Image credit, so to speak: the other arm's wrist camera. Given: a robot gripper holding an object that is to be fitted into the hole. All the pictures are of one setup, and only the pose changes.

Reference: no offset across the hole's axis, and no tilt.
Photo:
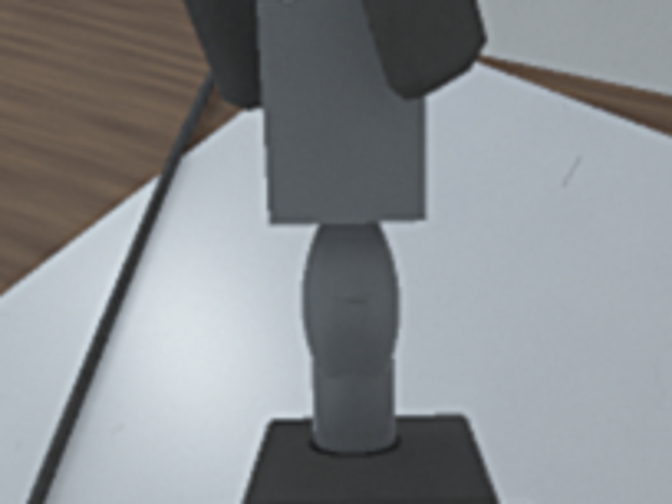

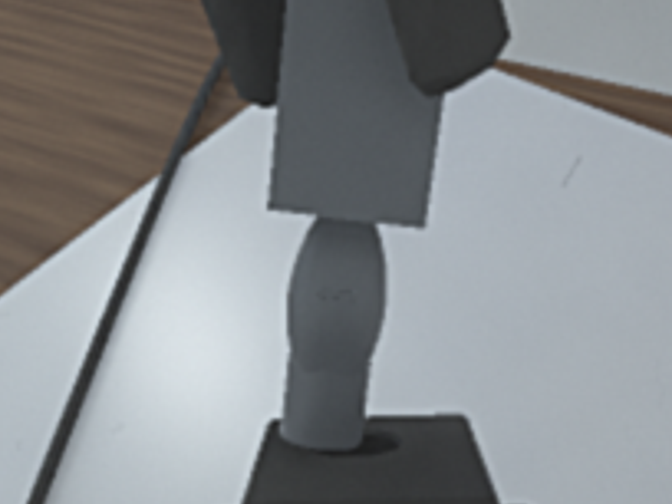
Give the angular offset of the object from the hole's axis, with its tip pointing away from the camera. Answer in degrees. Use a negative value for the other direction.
0.0

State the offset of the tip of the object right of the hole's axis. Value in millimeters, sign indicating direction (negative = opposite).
-4.1

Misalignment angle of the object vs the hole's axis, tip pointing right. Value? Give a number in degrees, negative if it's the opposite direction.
-8.6
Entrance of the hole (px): (355, 442)
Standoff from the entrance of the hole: 0.8 mm

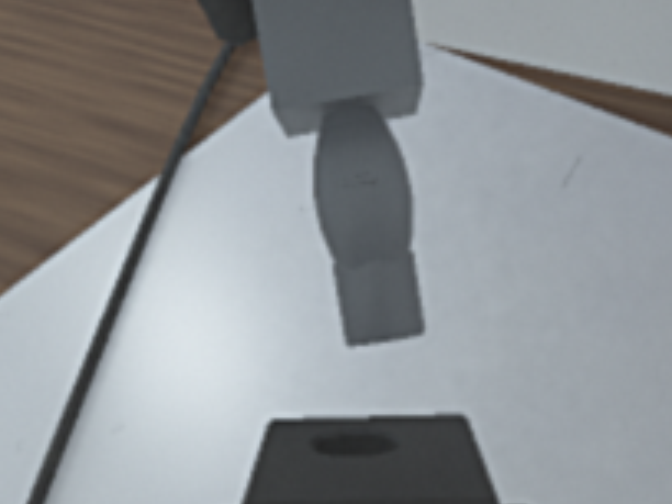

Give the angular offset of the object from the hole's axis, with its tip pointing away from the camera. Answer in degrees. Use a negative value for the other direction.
-8.3

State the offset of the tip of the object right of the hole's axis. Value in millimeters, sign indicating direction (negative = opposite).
3.9

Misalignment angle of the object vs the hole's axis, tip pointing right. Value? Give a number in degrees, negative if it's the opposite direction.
7.9
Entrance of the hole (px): (355, 442)
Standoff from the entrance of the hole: 11.6 mm

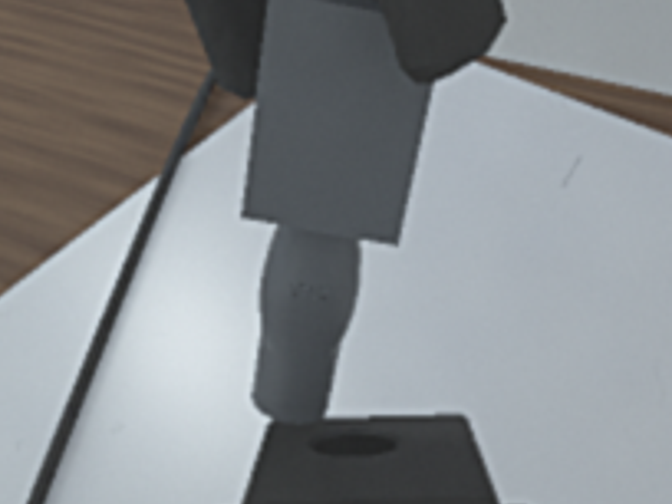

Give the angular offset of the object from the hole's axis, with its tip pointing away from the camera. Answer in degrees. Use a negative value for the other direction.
16.2

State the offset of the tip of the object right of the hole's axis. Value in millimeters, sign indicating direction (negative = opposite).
-7.7

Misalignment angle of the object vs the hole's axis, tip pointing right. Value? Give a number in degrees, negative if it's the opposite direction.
-11.3
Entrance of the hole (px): (355, 442)
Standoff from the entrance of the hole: 3.5 mm

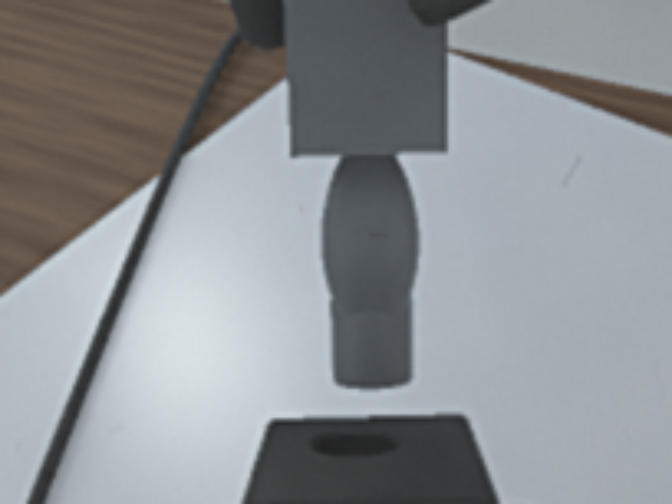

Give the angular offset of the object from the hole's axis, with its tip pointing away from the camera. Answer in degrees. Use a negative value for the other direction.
-0.1

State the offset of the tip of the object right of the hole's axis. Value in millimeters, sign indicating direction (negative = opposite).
2.3

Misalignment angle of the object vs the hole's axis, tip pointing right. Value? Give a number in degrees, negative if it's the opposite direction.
-0.1
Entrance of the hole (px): (355, 442)
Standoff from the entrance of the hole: 6.7 mm

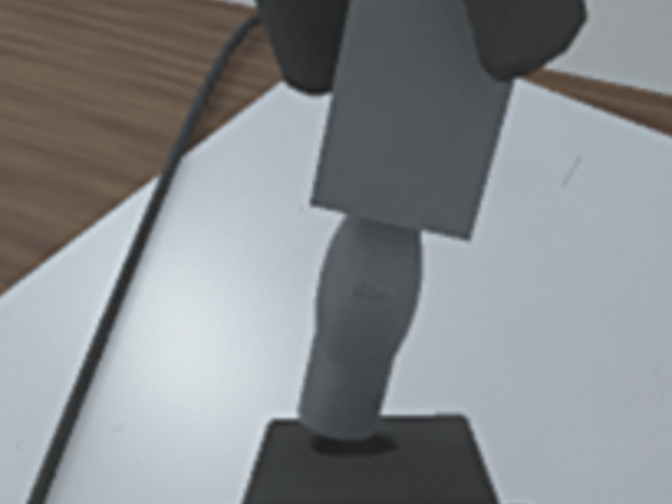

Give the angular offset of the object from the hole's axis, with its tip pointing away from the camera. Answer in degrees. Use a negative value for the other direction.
8.8

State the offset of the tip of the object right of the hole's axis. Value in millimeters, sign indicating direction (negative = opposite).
-2.1

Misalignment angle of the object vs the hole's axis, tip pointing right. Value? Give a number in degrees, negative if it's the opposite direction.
-14.1
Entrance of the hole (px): (355, 442)
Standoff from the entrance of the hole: 2.8 mm

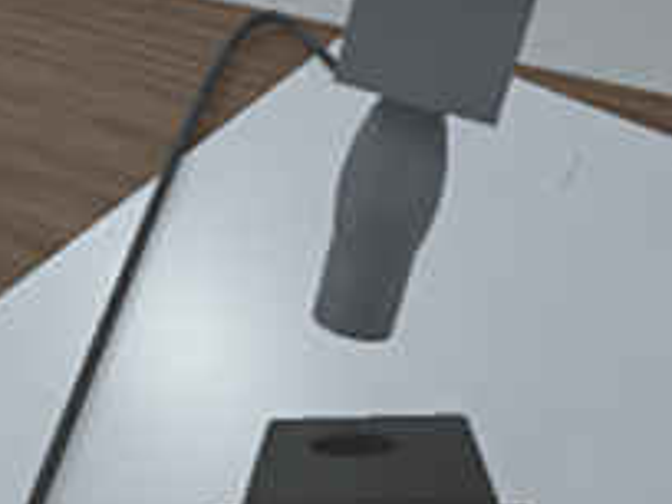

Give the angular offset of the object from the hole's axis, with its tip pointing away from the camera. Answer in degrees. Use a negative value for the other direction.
8.6

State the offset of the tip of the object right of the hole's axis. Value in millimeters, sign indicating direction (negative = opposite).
0.0

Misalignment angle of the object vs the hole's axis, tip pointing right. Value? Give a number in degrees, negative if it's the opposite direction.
-16.4
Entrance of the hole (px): (355, 442)
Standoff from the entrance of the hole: 13.9 mm

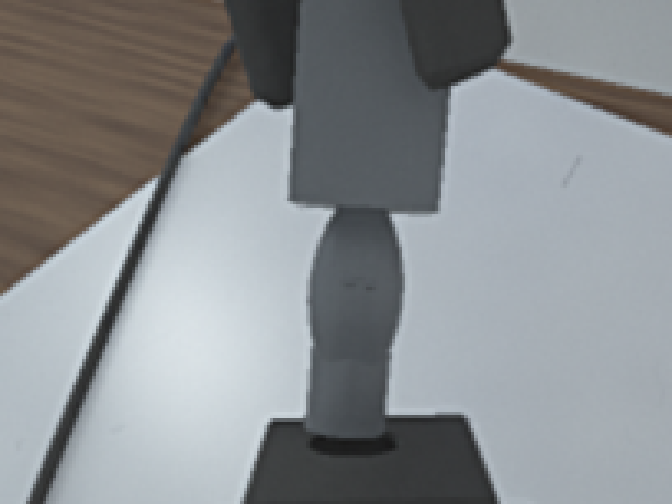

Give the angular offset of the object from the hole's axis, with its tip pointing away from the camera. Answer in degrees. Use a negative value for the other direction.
-5.7

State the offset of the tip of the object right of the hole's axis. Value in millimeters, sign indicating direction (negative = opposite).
-1.2

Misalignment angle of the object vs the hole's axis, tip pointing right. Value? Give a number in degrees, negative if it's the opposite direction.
-6.3
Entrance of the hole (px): (355, 442)
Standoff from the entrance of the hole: 0.8 mm
